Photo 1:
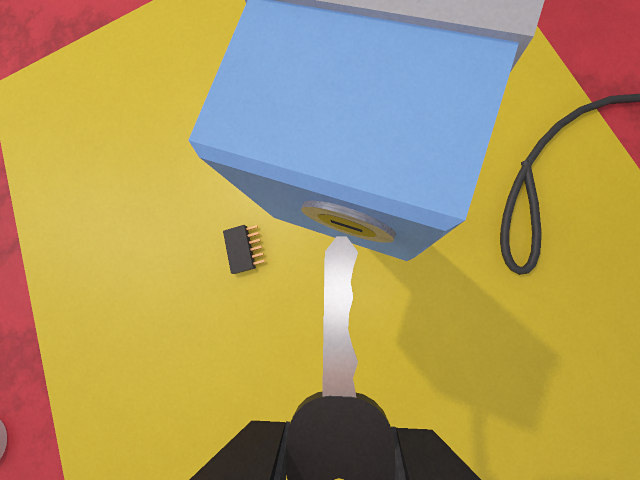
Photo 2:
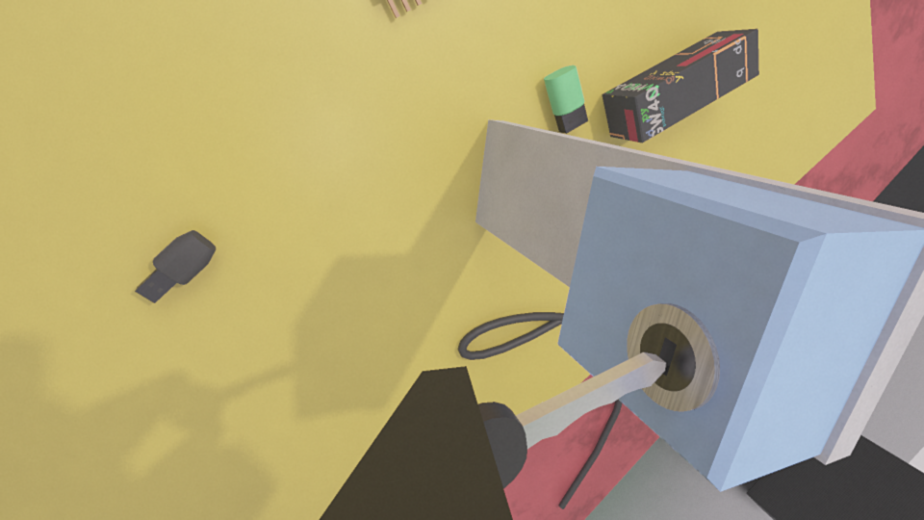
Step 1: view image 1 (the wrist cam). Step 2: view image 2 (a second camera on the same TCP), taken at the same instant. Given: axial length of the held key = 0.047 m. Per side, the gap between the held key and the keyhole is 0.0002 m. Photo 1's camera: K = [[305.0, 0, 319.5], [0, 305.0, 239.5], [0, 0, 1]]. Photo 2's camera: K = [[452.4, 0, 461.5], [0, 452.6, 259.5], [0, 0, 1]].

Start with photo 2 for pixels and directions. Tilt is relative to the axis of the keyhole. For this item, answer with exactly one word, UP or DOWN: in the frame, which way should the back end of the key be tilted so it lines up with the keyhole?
UP
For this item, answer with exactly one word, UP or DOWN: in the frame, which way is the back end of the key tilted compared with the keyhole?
DOWN
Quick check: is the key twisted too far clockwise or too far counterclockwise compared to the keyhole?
clockwise
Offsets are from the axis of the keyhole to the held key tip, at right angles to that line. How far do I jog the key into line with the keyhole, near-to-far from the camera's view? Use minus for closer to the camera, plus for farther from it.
+0.9 mm
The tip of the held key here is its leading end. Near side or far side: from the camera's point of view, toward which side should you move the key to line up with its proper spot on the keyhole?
Far side
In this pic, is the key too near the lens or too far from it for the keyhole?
Too near
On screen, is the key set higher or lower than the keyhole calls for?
lower
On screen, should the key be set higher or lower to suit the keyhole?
higher
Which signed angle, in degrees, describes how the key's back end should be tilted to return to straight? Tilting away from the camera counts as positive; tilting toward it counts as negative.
-13°
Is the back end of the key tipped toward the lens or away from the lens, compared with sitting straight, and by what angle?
Away from the lens, 13°
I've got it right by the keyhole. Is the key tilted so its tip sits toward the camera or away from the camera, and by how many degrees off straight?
Tip toward the camera, 13°
